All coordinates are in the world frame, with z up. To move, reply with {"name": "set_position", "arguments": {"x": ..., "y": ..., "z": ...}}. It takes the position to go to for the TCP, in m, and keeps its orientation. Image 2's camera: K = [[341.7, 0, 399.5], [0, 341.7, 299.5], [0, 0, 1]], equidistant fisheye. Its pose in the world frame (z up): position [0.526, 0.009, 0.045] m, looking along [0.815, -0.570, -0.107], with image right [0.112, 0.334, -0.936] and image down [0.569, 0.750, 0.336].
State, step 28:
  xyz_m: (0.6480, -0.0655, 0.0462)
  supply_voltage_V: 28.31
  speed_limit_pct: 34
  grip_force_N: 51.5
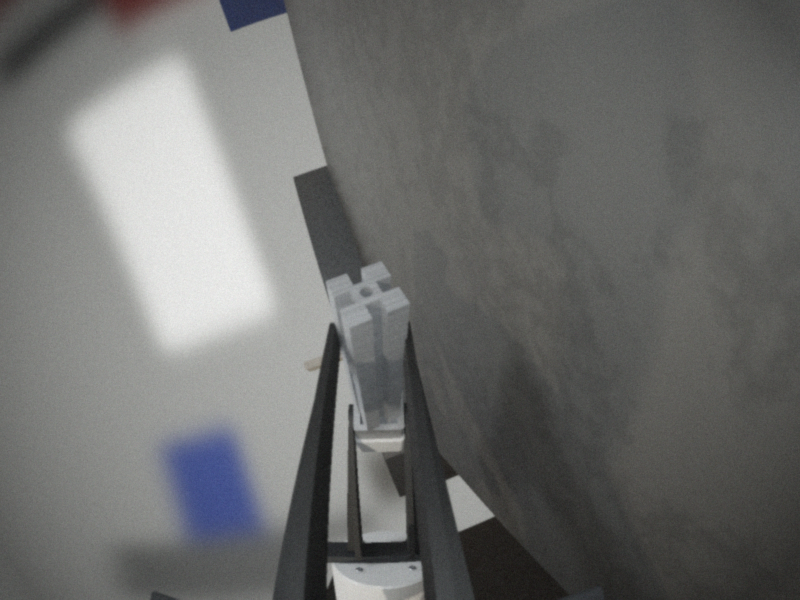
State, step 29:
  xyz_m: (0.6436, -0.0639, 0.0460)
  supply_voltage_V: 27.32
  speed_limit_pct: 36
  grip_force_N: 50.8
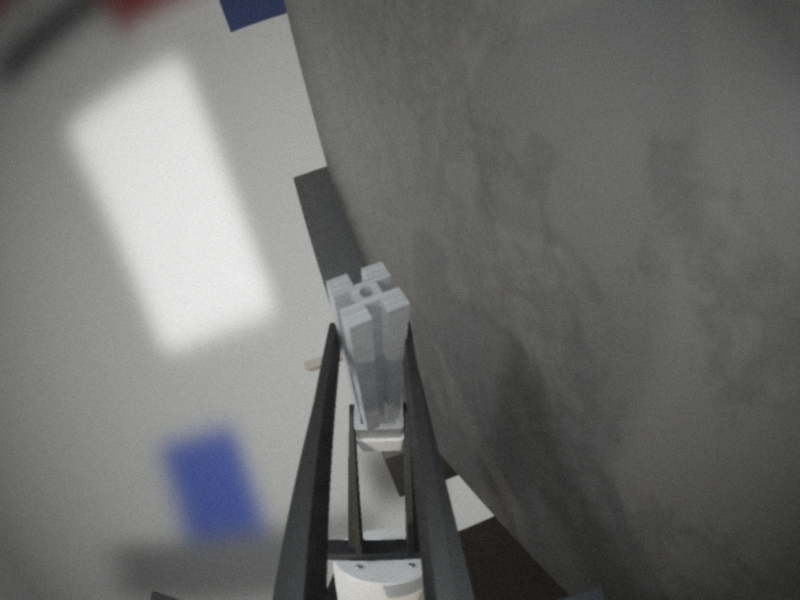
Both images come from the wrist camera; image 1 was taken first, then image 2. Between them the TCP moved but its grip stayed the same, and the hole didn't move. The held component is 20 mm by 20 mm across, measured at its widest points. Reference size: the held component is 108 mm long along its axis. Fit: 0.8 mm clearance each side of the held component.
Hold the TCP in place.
{"name": "set_position", "arguments": {"x": 0.6436, "y": -0.0639, "z": 0.0460}}
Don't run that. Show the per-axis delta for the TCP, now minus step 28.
(-0.0044, 0.0016, -0.0002)
